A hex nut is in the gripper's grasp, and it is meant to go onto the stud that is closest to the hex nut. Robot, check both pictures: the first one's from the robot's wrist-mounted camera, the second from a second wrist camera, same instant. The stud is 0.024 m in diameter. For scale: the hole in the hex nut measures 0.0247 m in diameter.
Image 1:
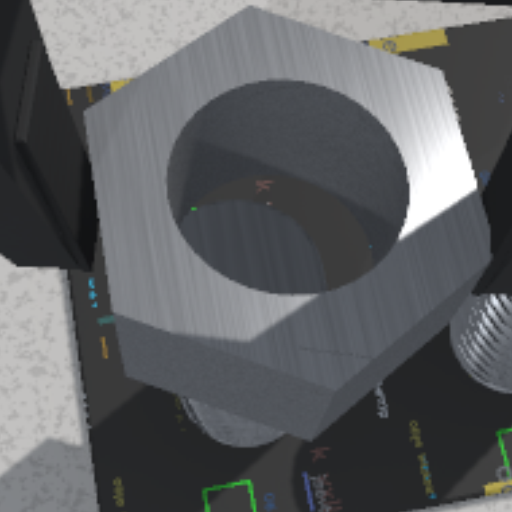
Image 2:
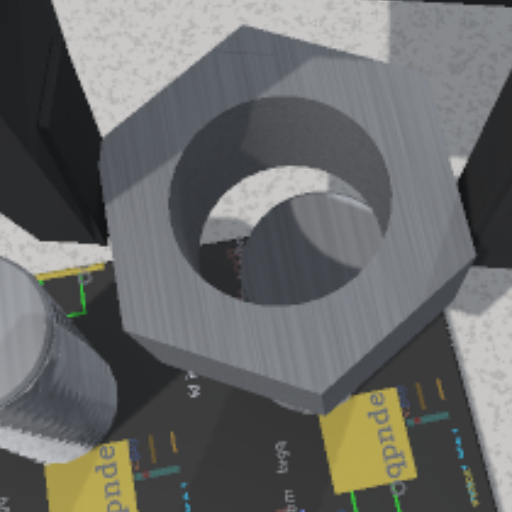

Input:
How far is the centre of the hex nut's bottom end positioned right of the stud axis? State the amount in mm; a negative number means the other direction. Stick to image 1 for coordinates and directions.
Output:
5
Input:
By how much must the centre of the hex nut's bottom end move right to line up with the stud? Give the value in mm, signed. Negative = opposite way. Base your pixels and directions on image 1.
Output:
-5
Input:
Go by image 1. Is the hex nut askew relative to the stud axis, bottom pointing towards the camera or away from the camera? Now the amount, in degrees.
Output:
3° towards
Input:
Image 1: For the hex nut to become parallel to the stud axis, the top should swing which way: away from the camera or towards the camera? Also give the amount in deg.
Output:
3° towards
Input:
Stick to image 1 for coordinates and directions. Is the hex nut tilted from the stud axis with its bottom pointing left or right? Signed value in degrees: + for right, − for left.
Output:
-5
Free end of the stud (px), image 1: (234, 280)
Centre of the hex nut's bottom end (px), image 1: (272, 264)
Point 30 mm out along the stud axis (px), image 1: (222, 173)
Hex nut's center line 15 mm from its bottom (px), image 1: (284, 207)
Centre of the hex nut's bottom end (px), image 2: (290, 252)
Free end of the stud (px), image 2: (324, 264)
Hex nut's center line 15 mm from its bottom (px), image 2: (282, 214)
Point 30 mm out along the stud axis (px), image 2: (341, 170)
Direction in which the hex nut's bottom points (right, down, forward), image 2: [0.06, 0.27, 0.96]
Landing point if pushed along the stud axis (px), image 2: (289, 265)
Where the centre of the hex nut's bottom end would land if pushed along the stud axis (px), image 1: (272, 279)
